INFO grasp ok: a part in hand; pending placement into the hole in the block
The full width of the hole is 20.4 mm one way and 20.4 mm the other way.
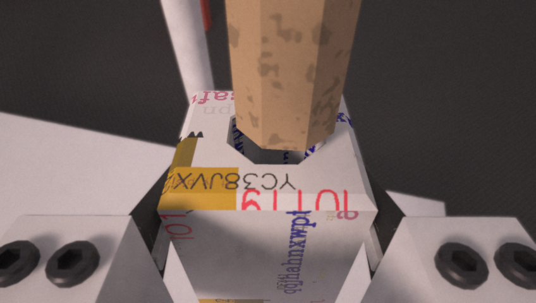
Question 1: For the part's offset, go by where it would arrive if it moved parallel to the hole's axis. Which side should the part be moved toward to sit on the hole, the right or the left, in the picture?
left
